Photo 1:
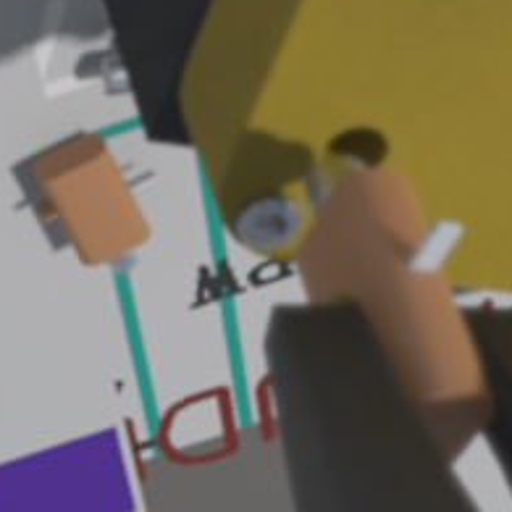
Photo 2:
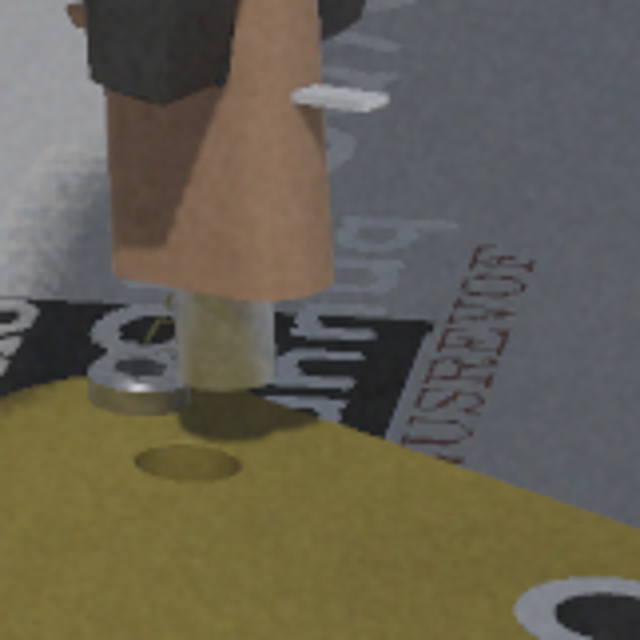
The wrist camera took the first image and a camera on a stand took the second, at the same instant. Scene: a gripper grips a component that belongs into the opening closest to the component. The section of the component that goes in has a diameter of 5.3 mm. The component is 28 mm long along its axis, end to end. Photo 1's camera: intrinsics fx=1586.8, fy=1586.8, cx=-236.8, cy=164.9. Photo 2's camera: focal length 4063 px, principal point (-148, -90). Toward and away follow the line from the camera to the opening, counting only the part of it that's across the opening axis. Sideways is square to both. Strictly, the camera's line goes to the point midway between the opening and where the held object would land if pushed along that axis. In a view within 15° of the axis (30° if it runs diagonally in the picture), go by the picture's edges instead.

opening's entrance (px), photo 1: (354, 153)
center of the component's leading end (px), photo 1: (334, 176)
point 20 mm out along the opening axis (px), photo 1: (428, 307)
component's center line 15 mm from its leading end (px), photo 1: (380, 308)
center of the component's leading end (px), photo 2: (227, 377)
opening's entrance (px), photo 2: (188, 461)
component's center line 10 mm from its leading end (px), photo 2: (217, 195)
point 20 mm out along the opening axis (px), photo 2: (204, 99)
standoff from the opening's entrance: 3.9 mm
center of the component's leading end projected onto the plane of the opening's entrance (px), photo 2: (224, 446)
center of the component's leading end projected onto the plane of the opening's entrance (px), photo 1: (321, 149)
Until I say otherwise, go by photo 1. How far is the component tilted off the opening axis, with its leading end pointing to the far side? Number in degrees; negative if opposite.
-5
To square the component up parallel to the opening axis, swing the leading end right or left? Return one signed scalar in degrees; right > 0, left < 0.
-4
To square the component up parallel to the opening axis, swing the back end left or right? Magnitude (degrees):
4° right
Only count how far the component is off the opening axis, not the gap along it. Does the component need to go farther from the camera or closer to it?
Farther from the camera, by 1.9 mm.
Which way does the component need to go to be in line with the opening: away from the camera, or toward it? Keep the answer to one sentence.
It needs to go away from the camera.
